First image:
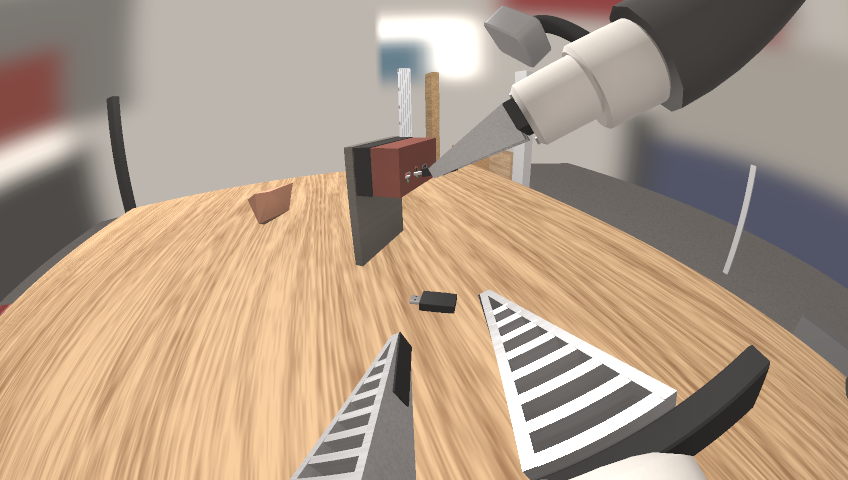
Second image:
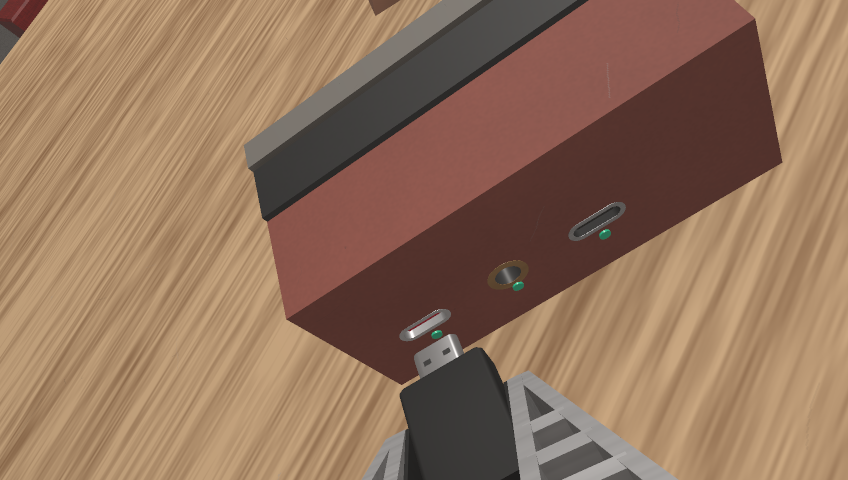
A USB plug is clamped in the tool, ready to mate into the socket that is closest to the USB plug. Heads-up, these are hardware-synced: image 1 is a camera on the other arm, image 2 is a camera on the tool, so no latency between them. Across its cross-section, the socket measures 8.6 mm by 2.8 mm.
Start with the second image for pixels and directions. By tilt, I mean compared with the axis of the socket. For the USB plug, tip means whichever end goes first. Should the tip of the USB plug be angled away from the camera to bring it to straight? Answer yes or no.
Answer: no

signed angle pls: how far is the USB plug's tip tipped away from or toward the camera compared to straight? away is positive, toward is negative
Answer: +13°

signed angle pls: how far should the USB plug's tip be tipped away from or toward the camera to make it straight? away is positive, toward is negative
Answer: -13°

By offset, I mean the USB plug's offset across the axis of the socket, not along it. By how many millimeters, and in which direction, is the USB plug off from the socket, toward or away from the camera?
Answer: 1.5 mm toward the camera

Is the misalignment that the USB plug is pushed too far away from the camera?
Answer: No

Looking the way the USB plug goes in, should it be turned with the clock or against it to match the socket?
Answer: Against it
